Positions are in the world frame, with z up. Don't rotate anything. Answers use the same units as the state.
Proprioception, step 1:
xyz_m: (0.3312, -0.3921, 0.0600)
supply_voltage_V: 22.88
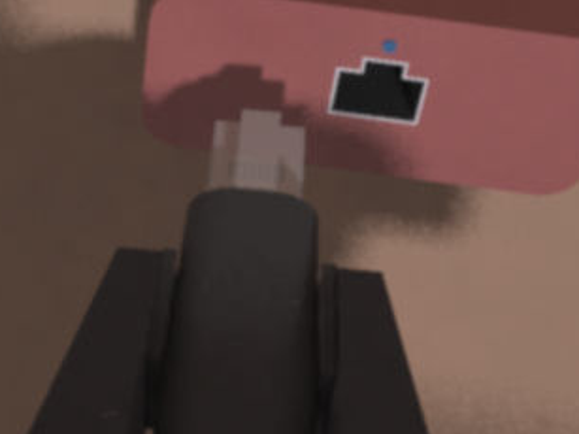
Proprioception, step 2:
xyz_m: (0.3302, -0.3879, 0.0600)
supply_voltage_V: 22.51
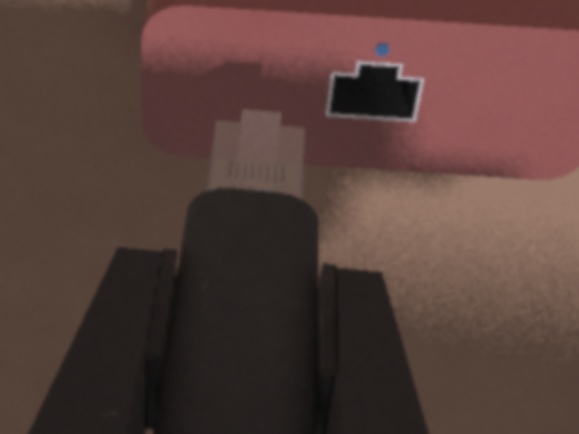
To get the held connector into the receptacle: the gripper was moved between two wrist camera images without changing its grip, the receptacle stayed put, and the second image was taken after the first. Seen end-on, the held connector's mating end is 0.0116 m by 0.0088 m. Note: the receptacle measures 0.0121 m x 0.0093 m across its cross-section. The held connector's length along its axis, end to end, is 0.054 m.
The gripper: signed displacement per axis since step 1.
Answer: (-0.0010, 0.0042, 0.0000)
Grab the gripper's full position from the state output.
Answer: (0.3302, -0.3879, 0.0600)
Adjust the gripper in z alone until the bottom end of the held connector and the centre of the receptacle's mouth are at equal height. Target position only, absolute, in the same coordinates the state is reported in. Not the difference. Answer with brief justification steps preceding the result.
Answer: Now at (0.3302, -0.3879, 0.0600)
Move by (0.0000, 0.0000, -0.0135)
x: 0.3302 + 0.0000 = 0.3302
y: -0.3879 + 0.0000 = -0.3879
z: 0.0600 - 0.0135 = 0.0465
Final answer: (0.3302, -0.3879, 0.0465)
